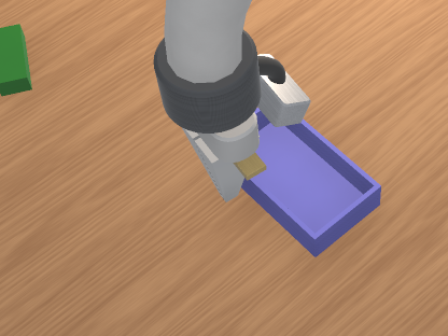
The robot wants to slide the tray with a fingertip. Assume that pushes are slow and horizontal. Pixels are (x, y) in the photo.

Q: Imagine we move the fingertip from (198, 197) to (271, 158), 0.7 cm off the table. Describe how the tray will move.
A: It slides, and turns clockwise by about 25° (seen from above).
